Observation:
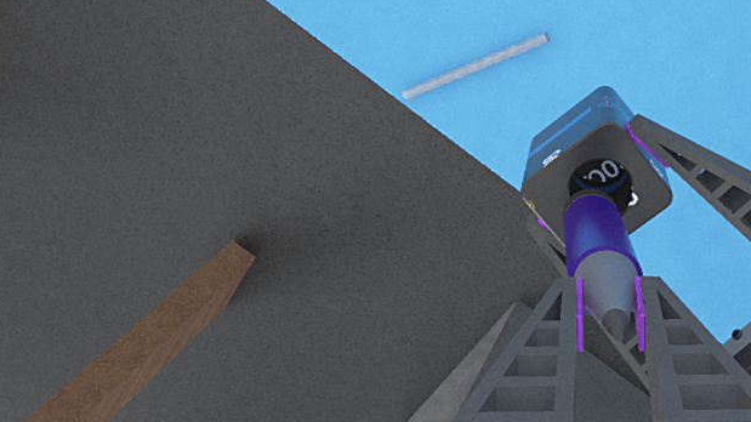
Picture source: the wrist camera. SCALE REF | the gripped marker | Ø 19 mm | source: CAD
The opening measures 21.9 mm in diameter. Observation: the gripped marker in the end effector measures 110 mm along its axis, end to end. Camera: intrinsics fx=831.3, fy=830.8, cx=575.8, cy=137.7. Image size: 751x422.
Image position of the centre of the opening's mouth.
(601, 190)
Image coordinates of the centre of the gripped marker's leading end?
(590, 216)
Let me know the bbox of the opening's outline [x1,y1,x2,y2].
[568, 160, 633, 220]
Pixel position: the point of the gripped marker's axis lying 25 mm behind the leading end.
(594, 234)
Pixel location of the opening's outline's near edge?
(599, 160)
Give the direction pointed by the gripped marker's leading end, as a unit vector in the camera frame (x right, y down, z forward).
[-0.04, -0.13, 0.99]
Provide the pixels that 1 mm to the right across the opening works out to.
3.0
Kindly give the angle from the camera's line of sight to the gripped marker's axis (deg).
13
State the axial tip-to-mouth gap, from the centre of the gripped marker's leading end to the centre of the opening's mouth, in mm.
4.1
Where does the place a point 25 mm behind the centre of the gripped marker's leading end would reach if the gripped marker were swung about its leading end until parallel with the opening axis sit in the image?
(590, 245)
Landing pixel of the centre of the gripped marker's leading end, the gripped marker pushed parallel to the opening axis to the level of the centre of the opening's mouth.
(590, 211)
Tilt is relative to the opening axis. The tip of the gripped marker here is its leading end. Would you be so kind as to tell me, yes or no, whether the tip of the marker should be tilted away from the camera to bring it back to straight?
No
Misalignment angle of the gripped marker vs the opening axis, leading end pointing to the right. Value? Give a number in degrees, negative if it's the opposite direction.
-3
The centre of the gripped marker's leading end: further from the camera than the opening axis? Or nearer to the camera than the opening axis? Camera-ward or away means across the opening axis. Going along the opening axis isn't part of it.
Further
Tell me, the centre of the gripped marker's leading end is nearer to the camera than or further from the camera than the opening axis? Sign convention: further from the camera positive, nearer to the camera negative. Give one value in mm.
7.3
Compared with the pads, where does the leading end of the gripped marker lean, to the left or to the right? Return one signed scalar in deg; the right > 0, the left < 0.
-3
